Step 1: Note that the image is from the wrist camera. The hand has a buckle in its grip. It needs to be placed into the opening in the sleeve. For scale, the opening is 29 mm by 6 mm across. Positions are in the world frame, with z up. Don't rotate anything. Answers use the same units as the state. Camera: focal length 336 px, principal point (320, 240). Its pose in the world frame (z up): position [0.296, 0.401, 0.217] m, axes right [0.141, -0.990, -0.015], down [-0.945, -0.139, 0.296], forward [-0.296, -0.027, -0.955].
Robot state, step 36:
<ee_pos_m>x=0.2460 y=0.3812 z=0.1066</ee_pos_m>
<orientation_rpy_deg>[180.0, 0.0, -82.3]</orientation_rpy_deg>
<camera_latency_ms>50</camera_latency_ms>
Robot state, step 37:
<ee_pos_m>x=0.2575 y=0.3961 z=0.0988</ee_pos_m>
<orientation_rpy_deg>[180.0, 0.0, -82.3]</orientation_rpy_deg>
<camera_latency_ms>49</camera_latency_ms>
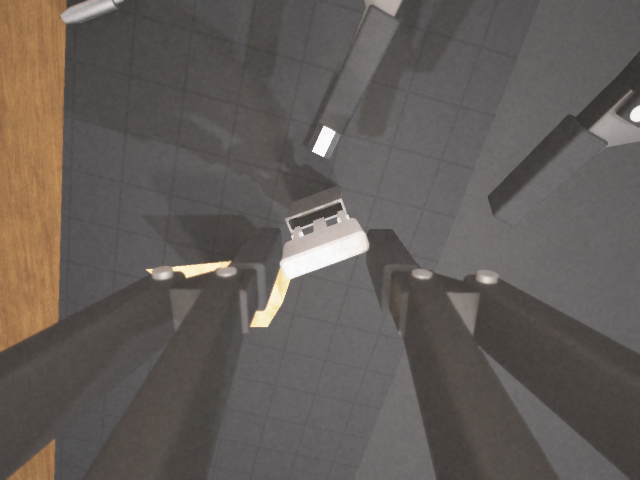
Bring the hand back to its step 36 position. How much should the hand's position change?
x=-0.0115 y=-0.0149 z=0.0078
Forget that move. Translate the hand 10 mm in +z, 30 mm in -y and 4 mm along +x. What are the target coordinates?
x=0.2615 y=0.3661 z=0.1088
